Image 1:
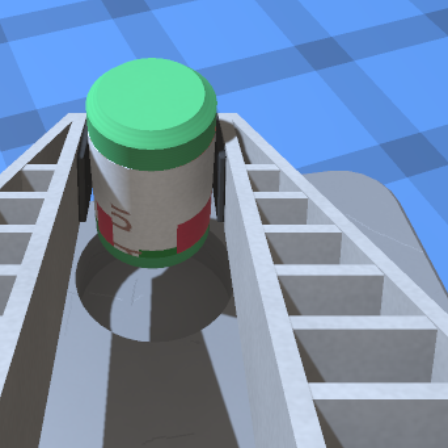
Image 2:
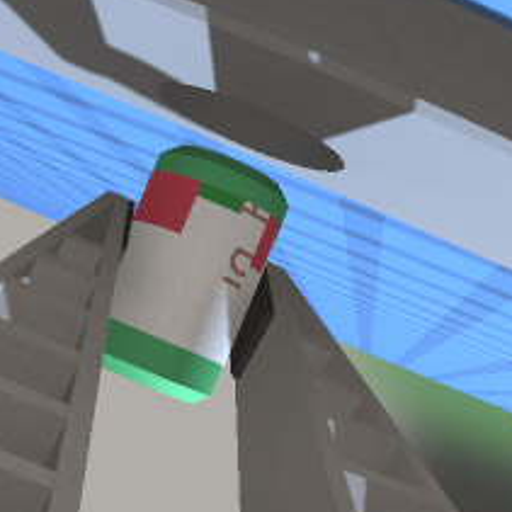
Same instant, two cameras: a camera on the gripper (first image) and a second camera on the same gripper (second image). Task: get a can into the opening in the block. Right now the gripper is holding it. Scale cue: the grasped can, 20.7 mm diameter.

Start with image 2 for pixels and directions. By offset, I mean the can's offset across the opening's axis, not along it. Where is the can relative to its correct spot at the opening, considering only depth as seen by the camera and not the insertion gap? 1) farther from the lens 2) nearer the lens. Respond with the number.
1
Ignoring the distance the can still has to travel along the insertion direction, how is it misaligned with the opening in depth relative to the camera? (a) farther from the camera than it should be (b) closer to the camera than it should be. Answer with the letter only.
a
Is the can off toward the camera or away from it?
away
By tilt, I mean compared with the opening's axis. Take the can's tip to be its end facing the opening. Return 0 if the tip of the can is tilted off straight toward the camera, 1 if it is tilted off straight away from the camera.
1
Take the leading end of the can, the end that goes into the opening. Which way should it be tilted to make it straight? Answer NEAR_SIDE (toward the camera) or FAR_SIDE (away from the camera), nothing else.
NEAR_SIDE
